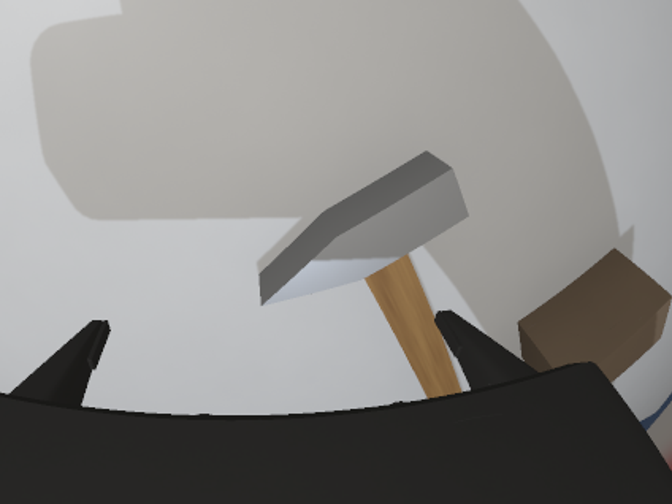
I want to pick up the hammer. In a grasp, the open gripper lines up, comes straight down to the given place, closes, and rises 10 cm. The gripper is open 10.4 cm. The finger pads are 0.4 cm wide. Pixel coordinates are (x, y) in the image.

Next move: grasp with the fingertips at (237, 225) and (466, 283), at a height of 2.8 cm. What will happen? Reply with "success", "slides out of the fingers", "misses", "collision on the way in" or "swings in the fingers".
misses
